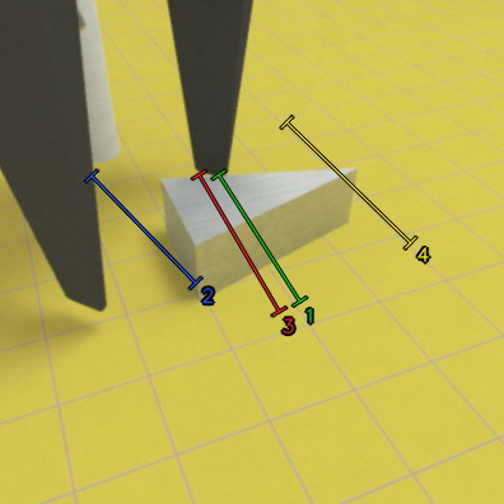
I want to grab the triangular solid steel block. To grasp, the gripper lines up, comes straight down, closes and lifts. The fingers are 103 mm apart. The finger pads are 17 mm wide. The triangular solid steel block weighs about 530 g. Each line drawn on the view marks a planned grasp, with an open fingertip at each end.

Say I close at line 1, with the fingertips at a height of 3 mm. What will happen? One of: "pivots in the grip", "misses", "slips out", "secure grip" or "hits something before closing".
secure grip
